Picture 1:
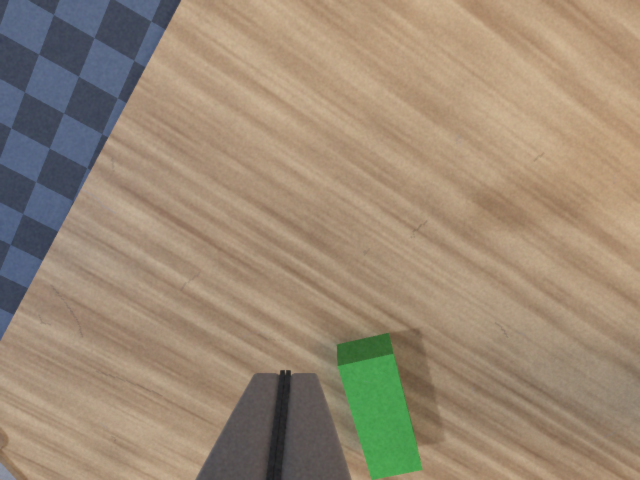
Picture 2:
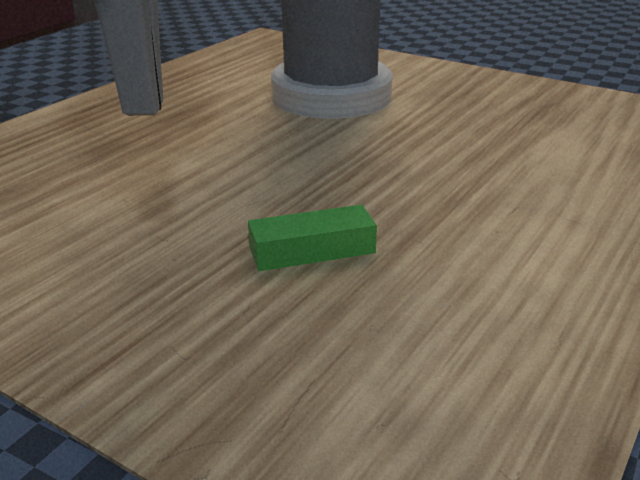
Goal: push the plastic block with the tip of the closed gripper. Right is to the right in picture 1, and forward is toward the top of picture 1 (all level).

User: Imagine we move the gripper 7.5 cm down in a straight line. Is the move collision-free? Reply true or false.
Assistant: true
